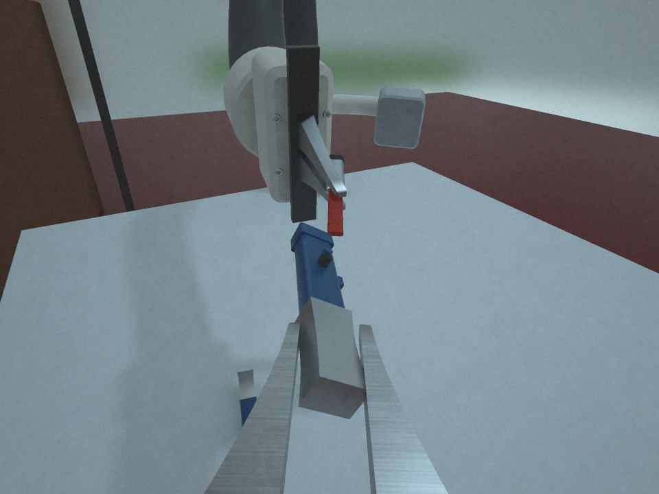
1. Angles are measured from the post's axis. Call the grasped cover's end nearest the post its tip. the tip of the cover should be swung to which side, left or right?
right
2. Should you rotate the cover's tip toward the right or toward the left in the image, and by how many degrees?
Toward the right, 7°
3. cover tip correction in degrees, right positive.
7
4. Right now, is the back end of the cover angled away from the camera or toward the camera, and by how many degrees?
Toward the camera, 7 degrees
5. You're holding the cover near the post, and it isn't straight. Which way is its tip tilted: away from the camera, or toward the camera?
away
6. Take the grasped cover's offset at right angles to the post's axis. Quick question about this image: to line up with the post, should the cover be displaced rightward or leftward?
It should be displaced rightward.
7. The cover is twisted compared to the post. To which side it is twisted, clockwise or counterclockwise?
Clockwise
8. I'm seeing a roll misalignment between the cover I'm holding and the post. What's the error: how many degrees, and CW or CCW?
27° CW
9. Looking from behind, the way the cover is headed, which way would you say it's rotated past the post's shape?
Clockwise.
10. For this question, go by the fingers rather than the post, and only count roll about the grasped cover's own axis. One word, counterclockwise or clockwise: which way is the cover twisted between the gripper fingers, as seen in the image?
clockwise
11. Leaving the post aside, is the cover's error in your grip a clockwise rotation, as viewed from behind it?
Yes
